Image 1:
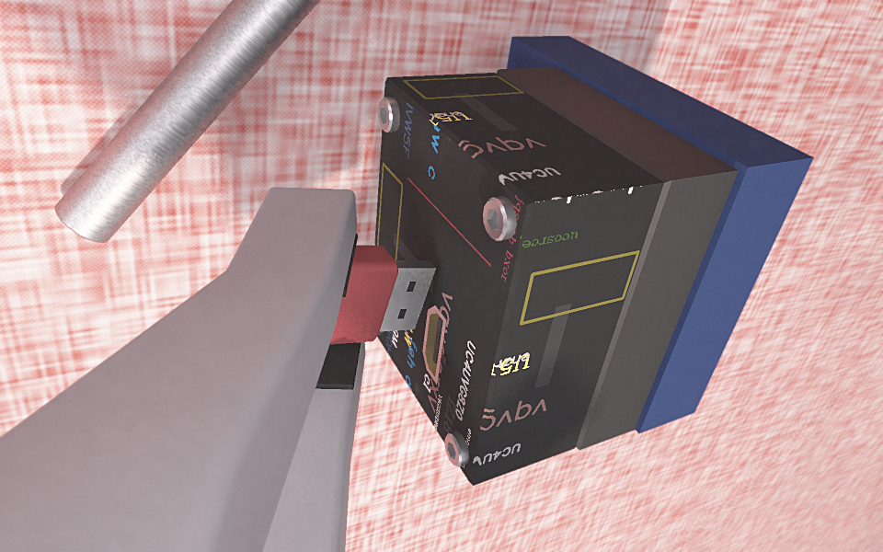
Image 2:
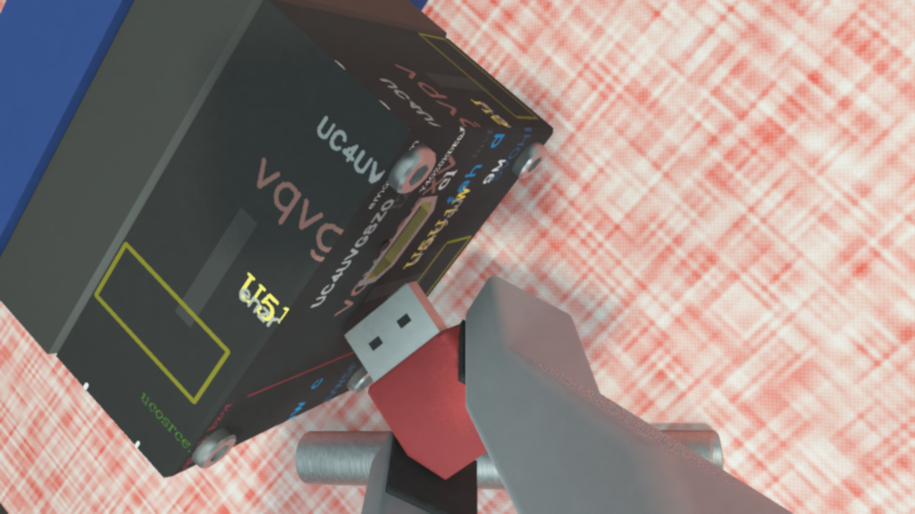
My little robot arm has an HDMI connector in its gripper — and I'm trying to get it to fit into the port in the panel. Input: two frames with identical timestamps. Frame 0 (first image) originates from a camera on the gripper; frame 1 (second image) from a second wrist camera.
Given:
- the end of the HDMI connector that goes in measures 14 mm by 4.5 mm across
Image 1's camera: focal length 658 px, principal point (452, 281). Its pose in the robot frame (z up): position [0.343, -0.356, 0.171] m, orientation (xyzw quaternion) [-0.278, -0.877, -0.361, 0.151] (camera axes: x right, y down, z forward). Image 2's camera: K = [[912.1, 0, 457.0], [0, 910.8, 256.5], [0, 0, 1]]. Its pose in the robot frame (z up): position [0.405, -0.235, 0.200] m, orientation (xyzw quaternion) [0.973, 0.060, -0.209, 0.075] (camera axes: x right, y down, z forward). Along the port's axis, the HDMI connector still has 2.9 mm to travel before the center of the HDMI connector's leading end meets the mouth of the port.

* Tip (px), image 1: (420, 293)
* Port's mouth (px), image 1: (433, 341)
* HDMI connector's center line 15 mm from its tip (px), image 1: (349, 294)
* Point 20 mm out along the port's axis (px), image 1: (338, 365)
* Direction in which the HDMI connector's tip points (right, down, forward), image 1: [0.81, -0.01, 0.58]
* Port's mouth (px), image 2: (401, 240)
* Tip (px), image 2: (381, 306)
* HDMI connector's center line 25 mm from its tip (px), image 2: (474, 446)
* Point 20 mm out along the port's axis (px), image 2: (501, 334)
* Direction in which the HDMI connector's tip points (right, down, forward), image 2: [-0.56, -0.81, 0.18]
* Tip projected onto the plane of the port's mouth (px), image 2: (368, 293)
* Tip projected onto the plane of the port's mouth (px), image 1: (433, 290)
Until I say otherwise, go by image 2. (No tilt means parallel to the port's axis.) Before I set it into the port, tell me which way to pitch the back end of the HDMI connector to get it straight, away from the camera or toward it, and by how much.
Toward the camera by 4°
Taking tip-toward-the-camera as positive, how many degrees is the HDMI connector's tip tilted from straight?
4 degrees
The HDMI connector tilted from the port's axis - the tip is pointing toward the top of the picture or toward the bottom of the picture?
Up
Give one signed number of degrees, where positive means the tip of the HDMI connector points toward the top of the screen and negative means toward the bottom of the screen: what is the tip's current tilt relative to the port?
12
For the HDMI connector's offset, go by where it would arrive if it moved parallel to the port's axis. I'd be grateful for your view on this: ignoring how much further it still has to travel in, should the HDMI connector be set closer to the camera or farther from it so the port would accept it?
closer
